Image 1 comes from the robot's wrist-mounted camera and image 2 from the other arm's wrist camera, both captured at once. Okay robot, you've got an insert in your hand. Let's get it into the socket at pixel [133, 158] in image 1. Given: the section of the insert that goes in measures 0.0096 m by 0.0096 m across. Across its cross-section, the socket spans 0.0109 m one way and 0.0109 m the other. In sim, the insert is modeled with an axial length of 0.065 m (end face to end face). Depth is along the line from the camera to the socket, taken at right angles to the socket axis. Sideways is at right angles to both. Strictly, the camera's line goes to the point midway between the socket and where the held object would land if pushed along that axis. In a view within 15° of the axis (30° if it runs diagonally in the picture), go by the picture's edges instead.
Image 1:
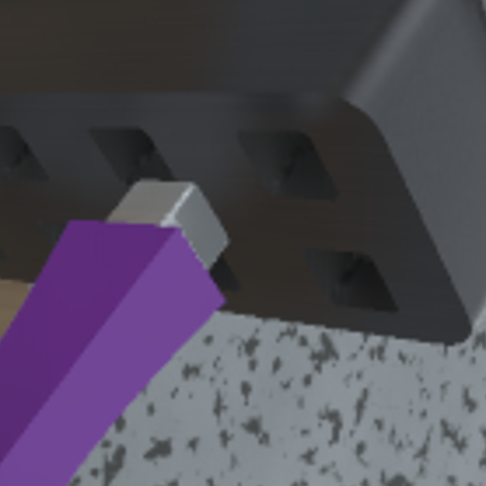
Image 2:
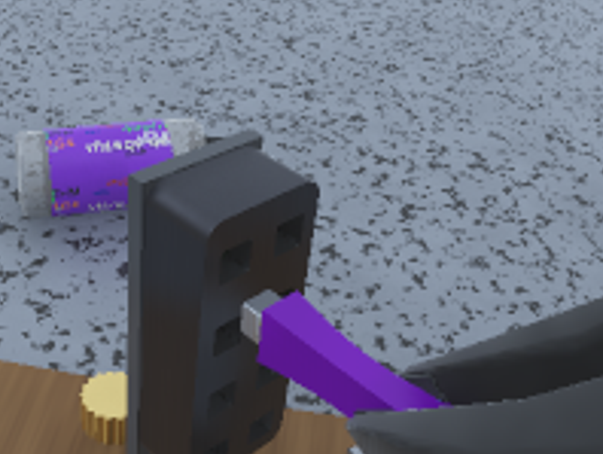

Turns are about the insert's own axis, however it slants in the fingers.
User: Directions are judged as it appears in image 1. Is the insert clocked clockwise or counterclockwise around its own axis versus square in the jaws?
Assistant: Clockwise
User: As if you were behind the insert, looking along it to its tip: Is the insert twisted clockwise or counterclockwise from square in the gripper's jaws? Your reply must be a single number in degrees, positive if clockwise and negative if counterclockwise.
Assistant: 13
